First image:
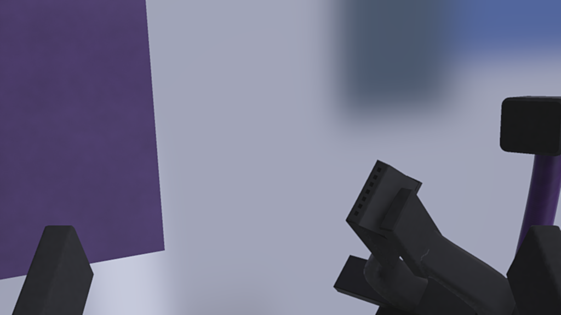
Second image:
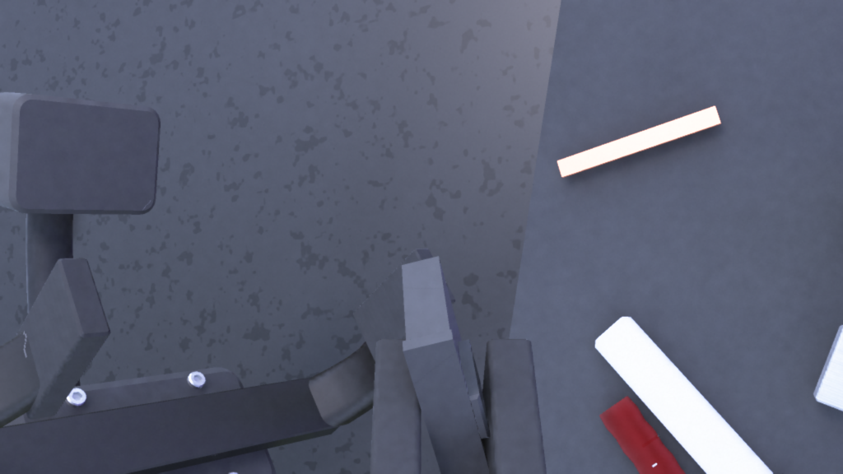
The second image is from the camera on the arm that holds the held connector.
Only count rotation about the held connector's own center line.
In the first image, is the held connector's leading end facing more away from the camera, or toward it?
Toward

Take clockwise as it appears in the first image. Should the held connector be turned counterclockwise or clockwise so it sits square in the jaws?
Counterclockwise

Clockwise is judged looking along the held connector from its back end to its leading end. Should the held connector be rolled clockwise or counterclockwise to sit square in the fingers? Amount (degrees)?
14 degrees clockwise

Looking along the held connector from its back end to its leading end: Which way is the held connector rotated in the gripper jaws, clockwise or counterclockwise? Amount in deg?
14 degrees counterclockwise

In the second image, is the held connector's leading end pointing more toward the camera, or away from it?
Away
